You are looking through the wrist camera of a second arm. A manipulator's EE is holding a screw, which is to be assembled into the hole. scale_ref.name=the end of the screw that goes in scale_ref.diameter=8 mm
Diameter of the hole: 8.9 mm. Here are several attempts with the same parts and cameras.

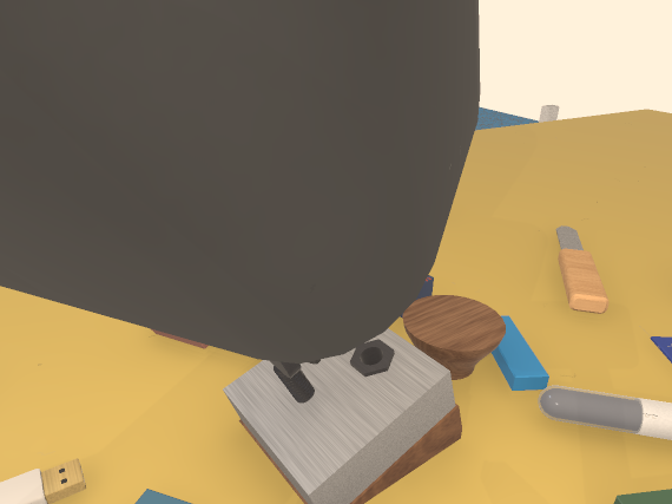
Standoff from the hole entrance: 0.9 mm

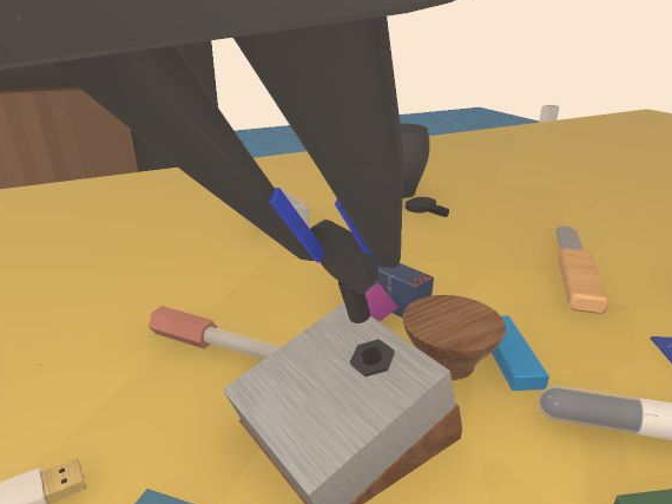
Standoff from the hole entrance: 21.3 mm

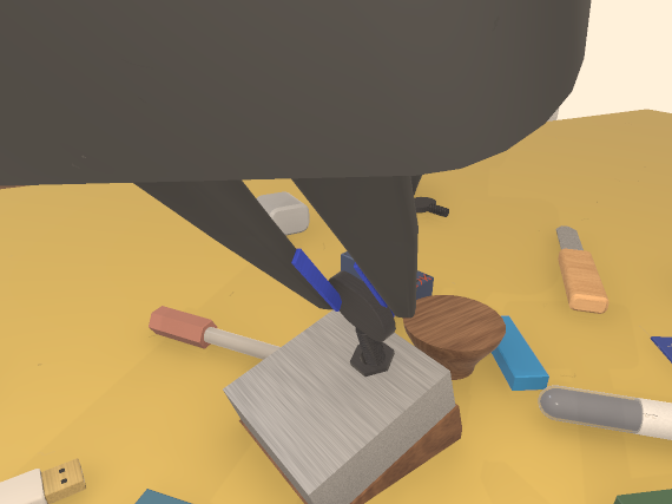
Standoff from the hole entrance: 2.7 mm

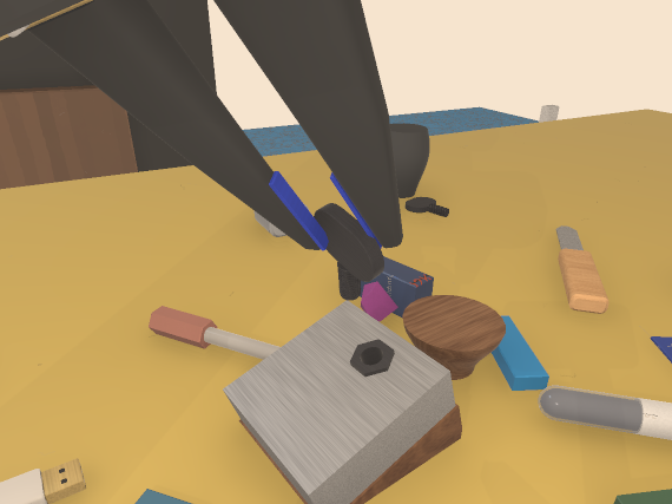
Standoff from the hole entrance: 24.4 mm

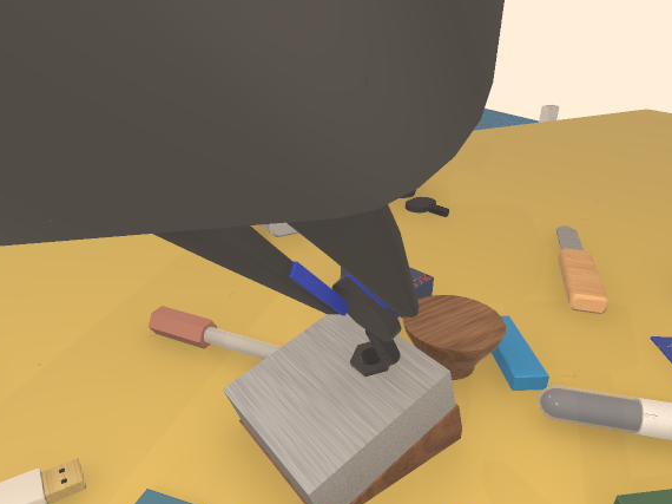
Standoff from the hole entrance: 0.7 mm

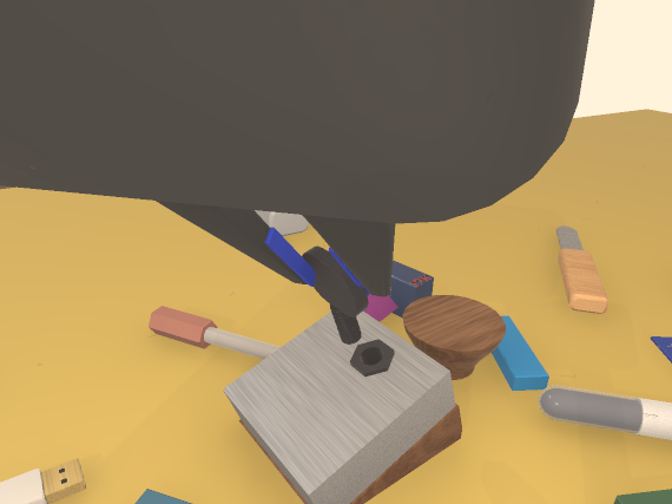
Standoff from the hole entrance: 11.9 mm

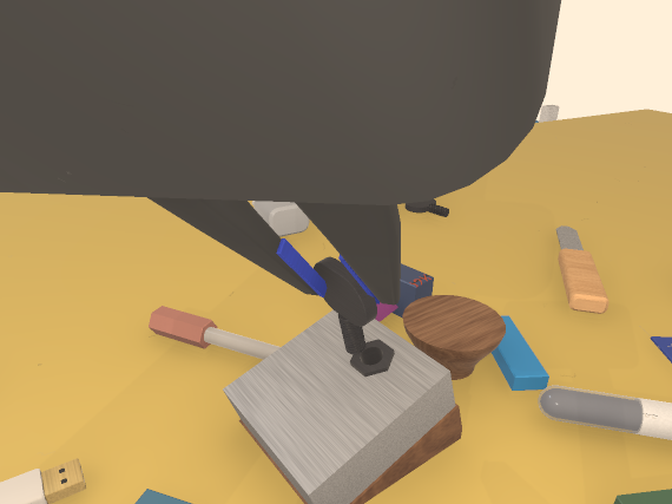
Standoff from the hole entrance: 4.6 mm

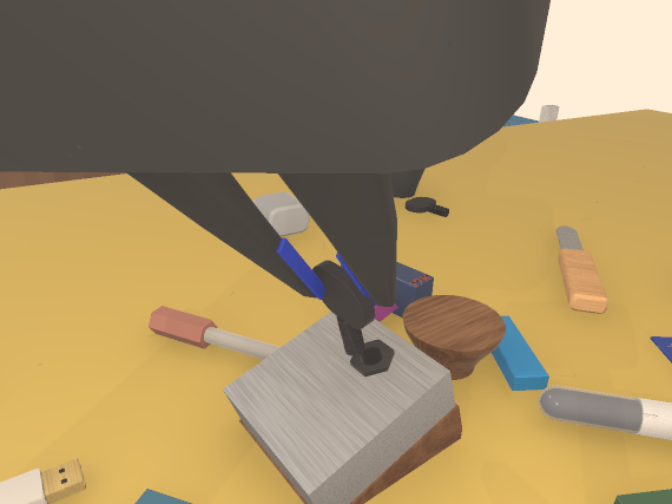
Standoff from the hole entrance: 2.9 mm
